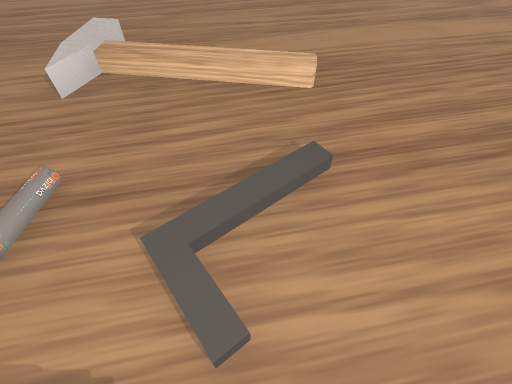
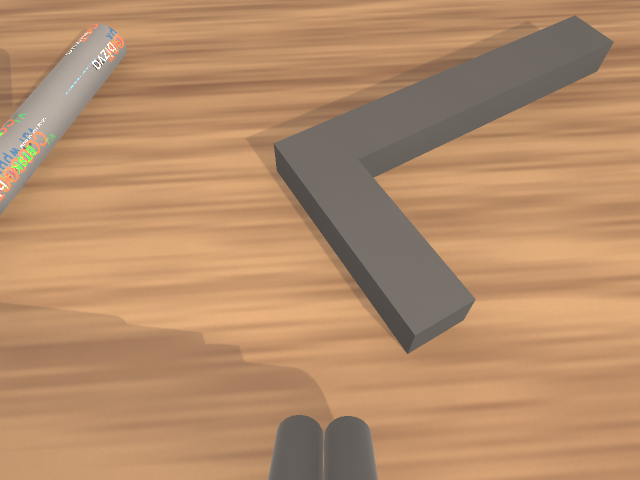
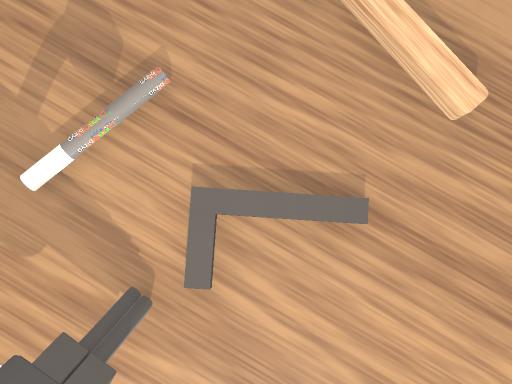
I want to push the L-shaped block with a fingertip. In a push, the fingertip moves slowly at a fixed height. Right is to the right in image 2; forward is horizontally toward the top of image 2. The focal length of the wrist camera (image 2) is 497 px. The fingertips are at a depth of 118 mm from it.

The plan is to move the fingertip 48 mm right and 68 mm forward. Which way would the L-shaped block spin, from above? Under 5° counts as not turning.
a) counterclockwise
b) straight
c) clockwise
a

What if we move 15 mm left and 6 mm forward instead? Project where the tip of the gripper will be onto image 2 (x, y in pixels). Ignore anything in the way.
[262, 428]
